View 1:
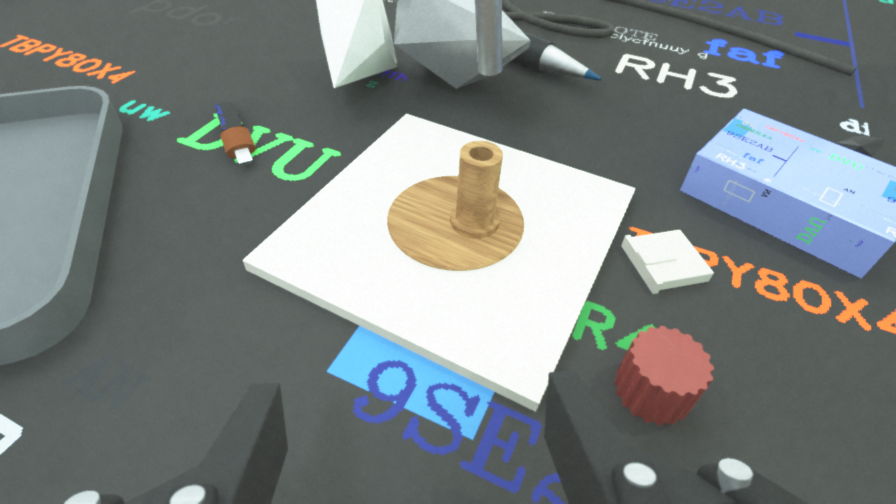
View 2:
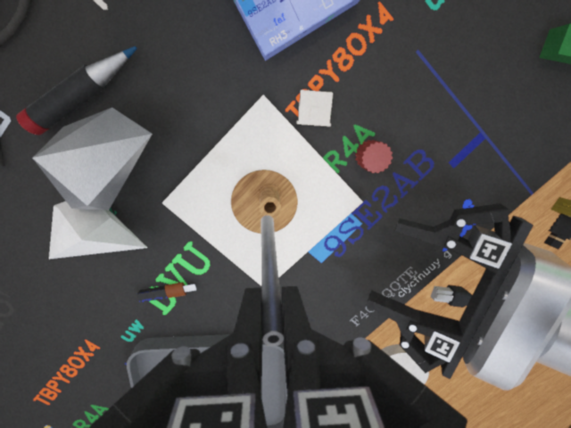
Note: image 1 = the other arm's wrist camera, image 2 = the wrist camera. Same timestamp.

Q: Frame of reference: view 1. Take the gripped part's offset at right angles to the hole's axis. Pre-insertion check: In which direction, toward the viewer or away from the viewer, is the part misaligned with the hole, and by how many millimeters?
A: Away from the viewer, 2.3 mm
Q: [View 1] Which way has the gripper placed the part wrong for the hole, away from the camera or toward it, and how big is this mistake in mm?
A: Away from the camera, 2.3 mm.
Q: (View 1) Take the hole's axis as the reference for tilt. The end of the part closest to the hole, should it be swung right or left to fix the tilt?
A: It should be swung left.
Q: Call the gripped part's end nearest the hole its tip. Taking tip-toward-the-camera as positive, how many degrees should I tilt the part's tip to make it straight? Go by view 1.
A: 4.3 degrees
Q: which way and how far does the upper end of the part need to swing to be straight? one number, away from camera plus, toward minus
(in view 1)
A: +4.3°
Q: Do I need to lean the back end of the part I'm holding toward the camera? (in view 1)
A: No.
